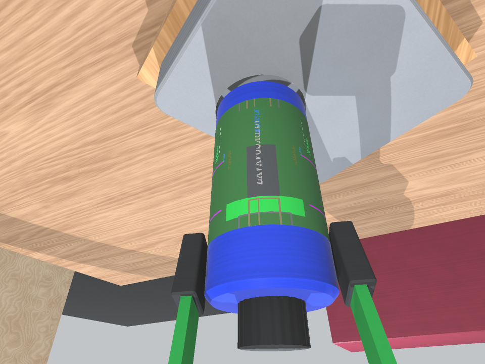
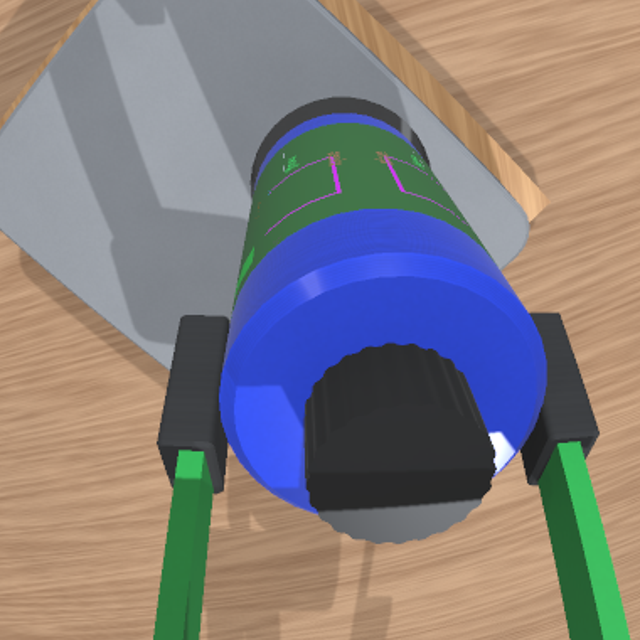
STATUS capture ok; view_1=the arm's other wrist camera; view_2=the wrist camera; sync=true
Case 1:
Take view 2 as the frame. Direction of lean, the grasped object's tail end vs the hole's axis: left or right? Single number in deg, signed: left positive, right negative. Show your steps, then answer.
Leading end at (342, 198)
50 mm back along its center line: (362, 291)
If it were straight, that would be at (353, 292)
The difference has a component of 9.4 px right
At about 5.96 px/mm, that's 9.4 / 5.96 = 1.6 mm
Its tail end leans asin(1.6 / 50) = 2° that way, so its leading end points left
So: -2
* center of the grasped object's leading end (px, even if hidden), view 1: (260, 115)
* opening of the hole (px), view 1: (260, 114)
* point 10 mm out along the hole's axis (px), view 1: (262, 128)
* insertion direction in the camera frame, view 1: [-0.03, -0.82, 0.57]
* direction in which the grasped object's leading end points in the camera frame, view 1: [0.00, -0.82, 0.57]
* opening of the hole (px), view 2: (341, 187)
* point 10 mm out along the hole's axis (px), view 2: (343, 200)
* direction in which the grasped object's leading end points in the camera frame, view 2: [-0.03, -0.33, 0.94]
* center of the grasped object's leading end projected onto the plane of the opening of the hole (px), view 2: (342, 194)
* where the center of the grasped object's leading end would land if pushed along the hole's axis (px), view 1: (260, 111)
